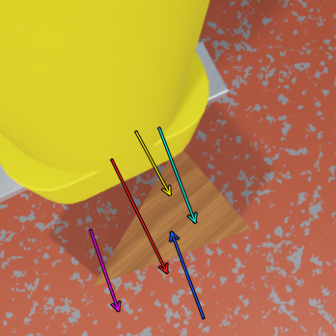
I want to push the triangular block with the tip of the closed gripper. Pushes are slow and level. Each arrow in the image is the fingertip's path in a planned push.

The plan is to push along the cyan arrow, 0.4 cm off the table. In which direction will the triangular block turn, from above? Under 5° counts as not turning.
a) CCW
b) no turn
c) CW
c
